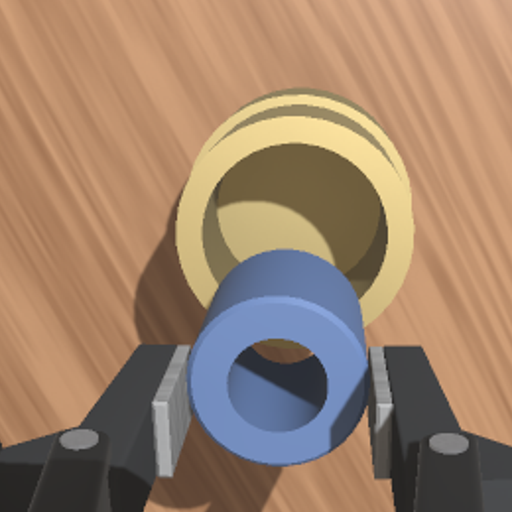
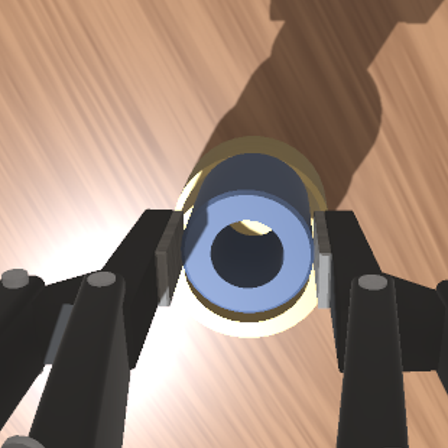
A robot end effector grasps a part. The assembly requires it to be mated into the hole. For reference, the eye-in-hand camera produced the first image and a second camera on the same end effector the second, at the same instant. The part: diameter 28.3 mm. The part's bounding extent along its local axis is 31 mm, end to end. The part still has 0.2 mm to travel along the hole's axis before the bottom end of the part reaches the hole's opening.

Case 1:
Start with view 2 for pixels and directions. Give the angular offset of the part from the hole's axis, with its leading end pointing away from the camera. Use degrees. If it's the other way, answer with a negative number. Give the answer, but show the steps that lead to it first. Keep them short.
Leading end at (253, 207)
30 mm back along its center line: (247, 254)
If it were straight, that would be at (247, 253)
The difference has a component of 0.1 px farther from the camera
At about 4.35 px/mm, that's 0.1 / 4.35 = 0.0 mm
Its tail end leans asin(0.0 / 30) = 0° that way
Final answer: 0
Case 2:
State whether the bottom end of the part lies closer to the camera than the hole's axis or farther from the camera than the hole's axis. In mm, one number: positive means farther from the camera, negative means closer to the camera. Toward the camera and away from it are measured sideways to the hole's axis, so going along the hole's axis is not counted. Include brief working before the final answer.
View 2: leading end at (253, 207), hole at (247, 266)
View 1: leading end at (285, 323), hole at (294, 235)
Let g be the gap along the axis, d the offset away from view 2's camera, and s the offset to the right in view 2
s ≈ -0.3 mm
In view 2 it looks -15.1 mm out along the axis: 0.41 g + 0.91 d = -15.1
In view 1 it looks 16.3 mm out along the axis: 0.22 g - 0.97 d + 0.02 s = 16.3
Solving: g = 0.3 mm, d = -16.7 mm
Final answer: -16.7
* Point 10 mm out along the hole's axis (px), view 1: (292, 248)
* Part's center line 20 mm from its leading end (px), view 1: (280, 362)
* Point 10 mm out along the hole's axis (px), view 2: (245, 283)
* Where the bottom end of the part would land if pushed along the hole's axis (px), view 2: (253, 206)
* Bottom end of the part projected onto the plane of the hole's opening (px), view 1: (285, 323)
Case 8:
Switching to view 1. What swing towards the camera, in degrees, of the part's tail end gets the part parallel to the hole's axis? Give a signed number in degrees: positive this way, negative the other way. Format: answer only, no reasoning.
0
